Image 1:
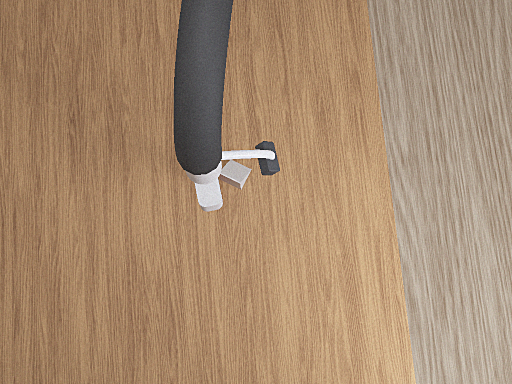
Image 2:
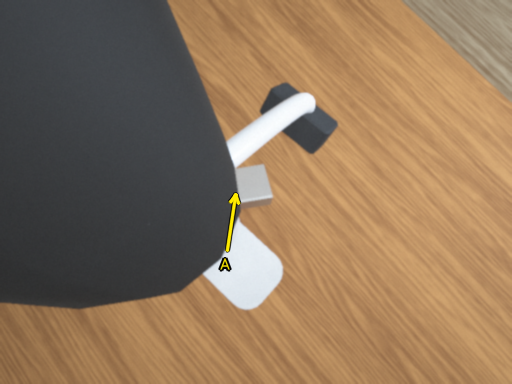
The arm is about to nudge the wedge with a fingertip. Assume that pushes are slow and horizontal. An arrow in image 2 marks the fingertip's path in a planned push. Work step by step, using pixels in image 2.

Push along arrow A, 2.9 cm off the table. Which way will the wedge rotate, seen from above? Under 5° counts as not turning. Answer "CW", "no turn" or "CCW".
Center of mass: (247, 190)
Path: (227, 250) to (235, 194)
Looking along the push, its line passes 0.9 cm left of the center of mass.
Pushing on the left turns it clockwise.
Answer: CW
